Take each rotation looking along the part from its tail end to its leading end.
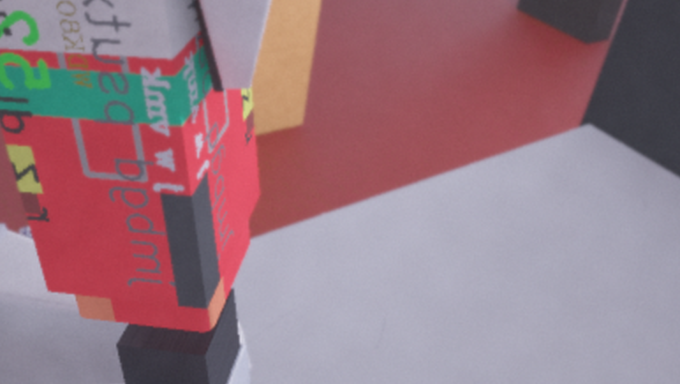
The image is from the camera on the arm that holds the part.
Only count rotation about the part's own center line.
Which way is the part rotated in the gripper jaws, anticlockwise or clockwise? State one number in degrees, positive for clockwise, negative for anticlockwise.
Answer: 6
